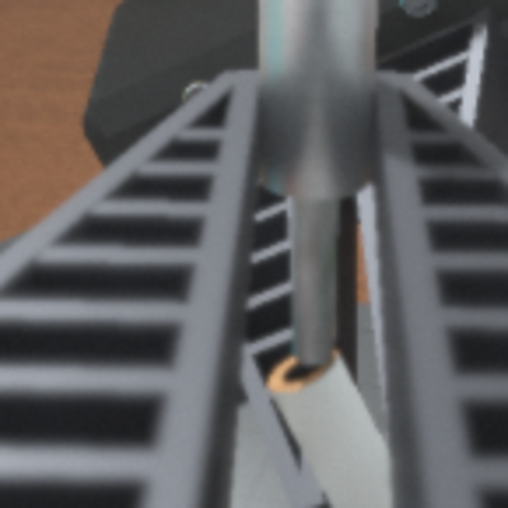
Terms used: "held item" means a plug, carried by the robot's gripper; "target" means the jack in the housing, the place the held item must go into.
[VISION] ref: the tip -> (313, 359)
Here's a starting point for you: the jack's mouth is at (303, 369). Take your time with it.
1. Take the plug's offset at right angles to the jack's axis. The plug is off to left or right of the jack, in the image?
Right

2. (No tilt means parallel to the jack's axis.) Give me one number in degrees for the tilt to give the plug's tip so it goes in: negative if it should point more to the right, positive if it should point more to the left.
-25°

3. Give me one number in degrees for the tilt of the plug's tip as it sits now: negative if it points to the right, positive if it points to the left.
+25°

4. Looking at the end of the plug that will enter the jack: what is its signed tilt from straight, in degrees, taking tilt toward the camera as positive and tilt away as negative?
-8°

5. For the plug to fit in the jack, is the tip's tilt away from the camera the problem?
Yes
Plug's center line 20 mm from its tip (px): (315, 156)
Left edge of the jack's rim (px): (282, 381)
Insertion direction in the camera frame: [0.44, 0.86, 0.25]
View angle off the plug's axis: 62°
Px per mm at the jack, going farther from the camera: 4.5
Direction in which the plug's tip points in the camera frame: [0.00, 0.95, 0.32]
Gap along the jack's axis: 1 mm
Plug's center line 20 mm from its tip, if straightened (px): (217, 174)
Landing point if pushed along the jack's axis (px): (316, 366)
